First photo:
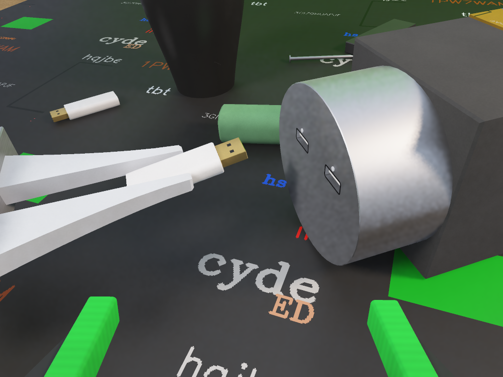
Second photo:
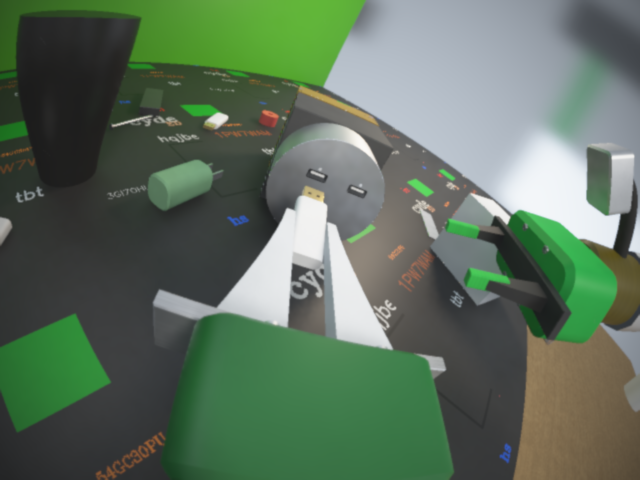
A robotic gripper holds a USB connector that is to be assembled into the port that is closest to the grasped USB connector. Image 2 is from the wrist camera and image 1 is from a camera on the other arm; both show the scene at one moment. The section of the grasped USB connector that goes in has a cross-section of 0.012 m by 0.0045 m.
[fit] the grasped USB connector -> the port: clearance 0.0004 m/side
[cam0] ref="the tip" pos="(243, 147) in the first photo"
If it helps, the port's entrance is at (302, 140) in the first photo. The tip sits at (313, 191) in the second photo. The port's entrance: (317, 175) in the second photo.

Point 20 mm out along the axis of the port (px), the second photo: (317, 189)
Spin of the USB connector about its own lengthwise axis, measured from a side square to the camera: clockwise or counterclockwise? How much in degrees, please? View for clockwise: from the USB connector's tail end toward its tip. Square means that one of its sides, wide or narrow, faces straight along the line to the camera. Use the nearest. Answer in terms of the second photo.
Clockwise, 16°
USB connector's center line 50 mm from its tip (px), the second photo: (304, 255)
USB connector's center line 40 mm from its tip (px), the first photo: (159, 178)
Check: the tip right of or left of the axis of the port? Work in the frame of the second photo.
Left
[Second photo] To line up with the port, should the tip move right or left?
Right
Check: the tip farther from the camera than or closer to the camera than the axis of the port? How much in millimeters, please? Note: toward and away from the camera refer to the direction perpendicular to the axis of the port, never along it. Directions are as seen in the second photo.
Closer, 2.4 mm
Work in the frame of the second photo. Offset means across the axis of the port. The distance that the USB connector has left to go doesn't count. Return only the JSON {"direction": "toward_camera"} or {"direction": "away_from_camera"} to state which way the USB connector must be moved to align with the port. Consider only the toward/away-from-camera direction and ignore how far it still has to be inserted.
{"direction": "away_from_camera"}
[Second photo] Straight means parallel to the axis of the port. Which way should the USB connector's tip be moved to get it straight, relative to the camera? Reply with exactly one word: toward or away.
away
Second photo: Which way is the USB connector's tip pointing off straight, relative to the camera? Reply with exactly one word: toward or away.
toward
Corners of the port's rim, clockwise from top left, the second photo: (309, 169), (327, 176), (324, 182), (306, 175)
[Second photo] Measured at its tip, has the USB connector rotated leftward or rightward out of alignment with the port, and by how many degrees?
Rightward, 5°
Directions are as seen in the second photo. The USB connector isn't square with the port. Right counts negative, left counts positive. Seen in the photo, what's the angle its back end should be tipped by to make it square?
-5°
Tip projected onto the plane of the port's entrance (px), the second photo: (313, 172)
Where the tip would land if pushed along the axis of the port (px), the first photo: (299, 134)
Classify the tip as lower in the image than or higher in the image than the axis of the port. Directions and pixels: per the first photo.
Higher
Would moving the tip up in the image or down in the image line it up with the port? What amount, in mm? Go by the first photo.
Down, 2.9 mm
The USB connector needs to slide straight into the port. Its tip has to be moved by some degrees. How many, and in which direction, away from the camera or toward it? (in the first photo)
7 degrees, away from the camera.
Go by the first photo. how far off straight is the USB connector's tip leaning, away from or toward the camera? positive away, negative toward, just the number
-7°
